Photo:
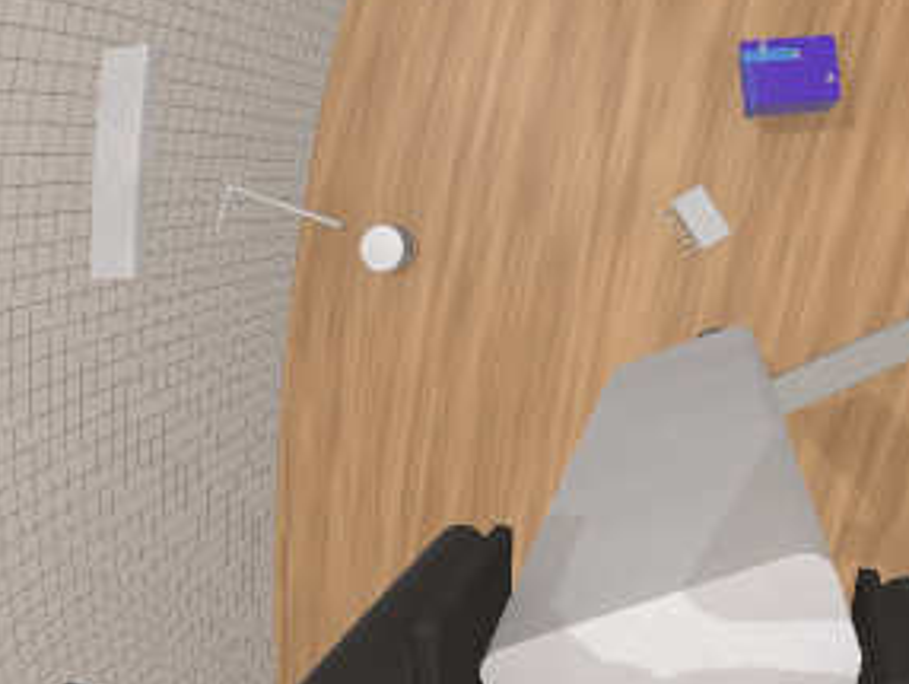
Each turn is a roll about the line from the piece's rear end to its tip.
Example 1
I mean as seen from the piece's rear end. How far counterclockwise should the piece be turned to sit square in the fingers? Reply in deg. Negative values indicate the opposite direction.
-25
